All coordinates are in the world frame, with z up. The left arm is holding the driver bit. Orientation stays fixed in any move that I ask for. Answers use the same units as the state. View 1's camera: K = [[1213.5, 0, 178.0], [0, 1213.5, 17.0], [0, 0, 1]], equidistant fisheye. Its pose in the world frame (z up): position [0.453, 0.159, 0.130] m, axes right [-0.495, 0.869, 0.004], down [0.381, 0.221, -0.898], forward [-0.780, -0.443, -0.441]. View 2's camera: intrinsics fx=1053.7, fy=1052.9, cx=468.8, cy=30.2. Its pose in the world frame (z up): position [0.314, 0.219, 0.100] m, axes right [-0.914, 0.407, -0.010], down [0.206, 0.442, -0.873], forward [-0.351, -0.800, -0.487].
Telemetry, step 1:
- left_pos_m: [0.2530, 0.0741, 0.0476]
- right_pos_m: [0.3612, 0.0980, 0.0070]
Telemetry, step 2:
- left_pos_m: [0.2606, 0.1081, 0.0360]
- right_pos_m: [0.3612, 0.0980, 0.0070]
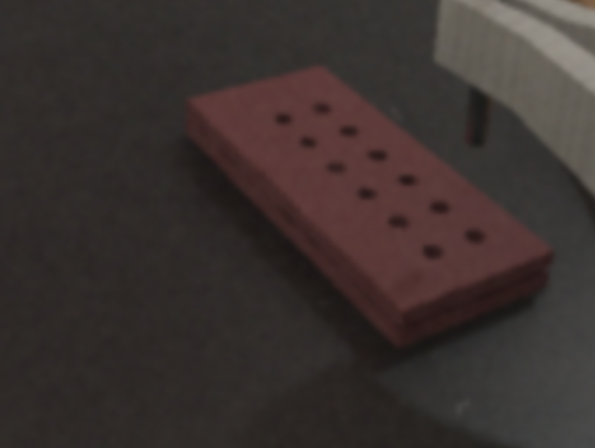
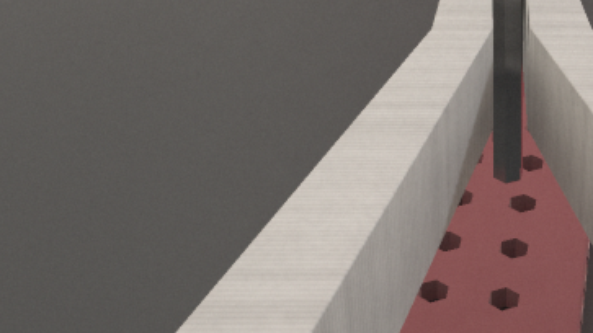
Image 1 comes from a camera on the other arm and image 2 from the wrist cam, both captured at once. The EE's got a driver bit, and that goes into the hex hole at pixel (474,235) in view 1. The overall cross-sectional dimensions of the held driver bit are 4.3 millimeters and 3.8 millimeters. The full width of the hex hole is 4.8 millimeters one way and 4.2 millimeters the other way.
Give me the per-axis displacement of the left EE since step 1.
[0.0076, 0.0340, -0.0116]

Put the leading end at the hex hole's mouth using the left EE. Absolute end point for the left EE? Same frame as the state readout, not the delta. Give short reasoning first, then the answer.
Now at [0.2606, 0.1081, 0.0360]
Move by [0.0020, 0.0032, -0.0190]
x: 0.2606 + 0.0020 = 0.2626
y: 0.1081 + 0.0032 = 0.1113
z: 0.0360 - 0.0190 = 0.0170
Answer: [0.2626, 0.1113, 0.0170]

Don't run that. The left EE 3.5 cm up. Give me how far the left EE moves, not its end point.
[0.0000, 0.0000, 0.0350]
